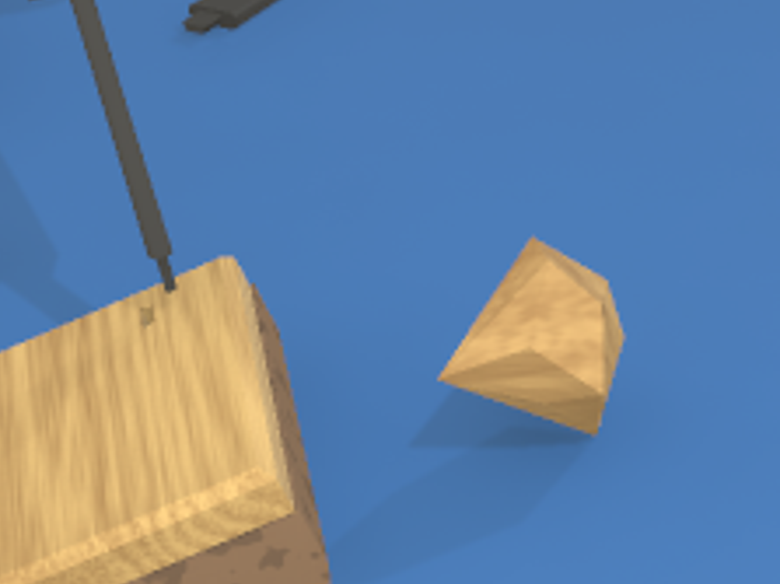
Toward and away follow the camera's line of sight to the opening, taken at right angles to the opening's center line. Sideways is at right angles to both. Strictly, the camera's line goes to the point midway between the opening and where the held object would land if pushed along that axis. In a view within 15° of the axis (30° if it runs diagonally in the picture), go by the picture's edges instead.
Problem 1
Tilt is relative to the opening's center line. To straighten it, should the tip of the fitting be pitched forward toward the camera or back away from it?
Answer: The tip should be pitched back away from the camera.

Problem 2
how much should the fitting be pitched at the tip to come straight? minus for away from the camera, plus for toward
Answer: -15°

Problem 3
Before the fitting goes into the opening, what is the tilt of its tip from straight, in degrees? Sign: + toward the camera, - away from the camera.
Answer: +15°

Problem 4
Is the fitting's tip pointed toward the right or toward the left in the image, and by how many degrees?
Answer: Toward the left, 12°

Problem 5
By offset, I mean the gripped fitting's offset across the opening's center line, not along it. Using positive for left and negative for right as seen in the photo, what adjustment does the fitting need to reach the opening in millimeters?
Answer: +4.4 mm
